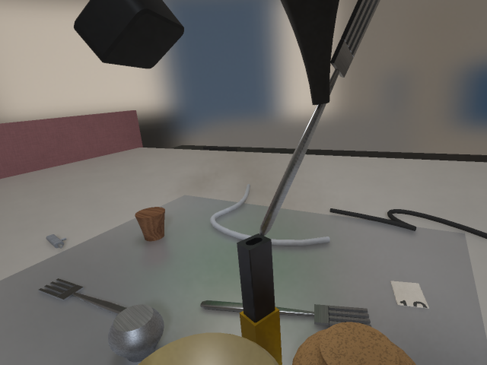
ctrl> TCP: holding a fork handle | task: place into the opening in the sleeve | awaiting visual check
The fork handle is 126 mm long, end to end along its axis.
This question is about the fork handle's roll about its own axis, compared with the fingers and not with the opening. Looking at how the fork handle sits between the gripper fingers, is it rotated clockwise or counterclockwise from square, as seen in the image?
Clockwise

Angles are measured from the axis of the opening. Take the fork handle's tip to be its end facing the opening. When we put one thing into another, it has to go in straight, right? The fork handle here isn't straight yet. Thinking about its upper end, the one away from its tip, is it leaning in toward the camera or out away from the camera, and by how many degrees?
Out away from the camera, 5 degrees.

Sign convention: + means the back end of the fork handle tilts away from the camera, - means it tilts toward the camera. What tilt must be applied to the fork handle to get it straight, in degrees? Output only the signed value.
-5

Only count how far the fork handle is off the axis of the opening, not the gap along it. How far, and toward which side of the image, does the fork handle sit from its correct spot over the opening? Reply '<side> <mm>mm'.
right 4.7mm

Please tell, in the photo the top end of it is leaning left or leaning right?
right
